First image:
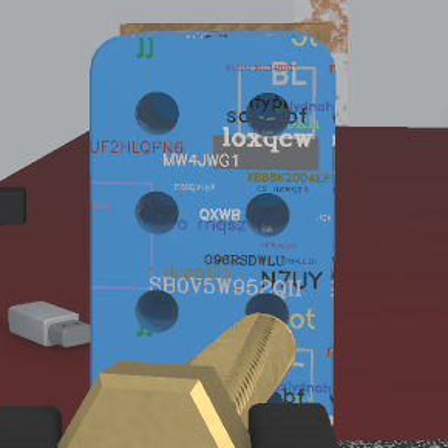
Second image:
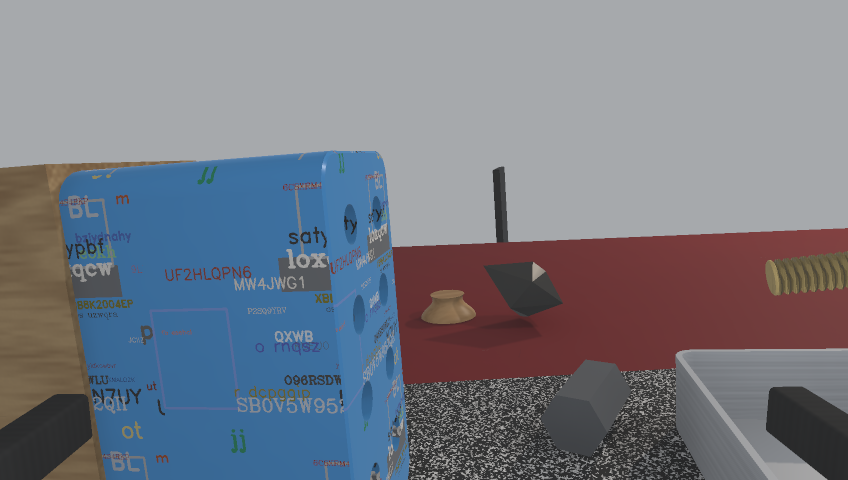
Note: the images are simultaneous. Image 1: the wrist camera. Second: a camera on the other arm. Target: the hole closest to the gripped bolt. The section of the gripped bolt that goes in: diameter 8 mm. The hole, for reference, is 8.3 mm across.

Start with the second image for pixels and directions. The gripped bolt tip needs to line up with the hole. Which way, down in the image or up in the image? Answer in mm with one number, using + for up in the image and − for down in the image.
0.0
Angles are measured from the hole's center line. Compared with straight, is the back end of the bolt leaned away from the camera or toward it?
Toward the camera
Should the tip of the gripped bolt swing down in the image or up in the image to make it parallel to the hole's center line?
up
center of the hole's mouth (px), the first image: (267, 215)
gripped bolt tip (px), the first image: (262, 347)
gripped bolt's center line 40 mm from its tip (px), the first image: (186, 426)
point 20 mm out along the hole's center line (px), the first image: (266, 235)
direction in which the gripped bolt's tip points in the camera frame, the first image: [0.25, 0.07, 0.97]
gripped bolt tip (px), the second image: (770, 277)
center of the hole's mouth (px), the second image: (383, 289)
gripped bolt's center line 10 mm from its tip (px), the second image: (825, 272)
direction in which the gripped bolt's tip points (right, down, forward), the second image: [-0.93, 0.14, 0.33]
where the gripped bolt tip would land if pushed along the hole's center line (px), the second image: (383, 289)
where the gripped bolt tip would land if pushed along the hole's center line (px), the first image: (267, 214)
